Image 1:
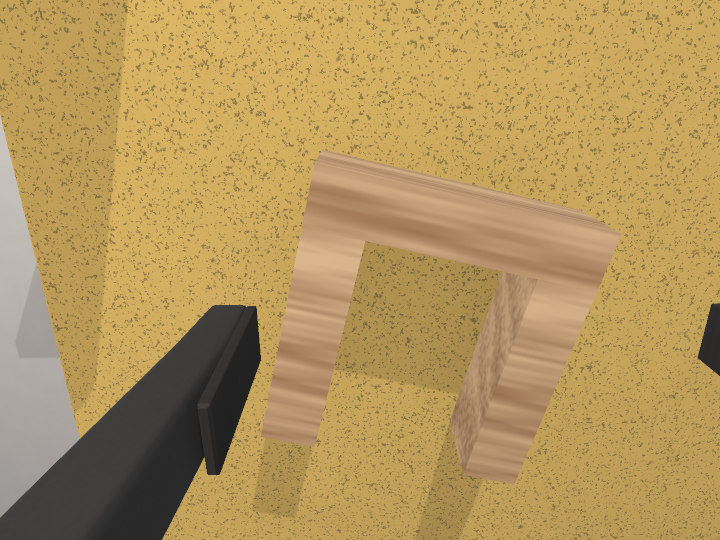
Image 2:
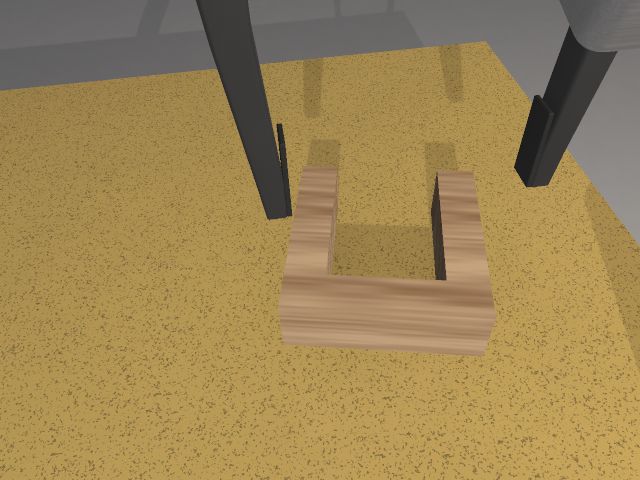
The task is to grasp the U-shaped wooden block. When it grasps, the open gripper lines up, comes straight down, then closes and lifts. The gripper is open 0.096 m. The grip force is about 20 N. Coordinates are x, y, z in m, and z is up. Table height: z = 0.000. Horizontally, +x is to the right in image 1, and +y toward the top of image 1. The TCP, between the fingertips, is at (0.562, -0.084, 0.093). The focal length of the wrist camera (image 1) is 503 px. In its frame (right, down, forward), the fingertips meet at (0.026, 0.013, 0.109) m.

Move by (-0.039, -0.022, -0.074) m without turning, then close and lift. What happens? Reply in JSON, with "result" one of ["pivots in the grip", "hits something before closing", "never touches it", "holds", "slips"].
{"result": "holds"}

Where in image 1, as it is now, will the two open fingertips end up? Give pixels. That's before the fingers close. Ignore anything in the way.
(196, 294) and (456, 292)
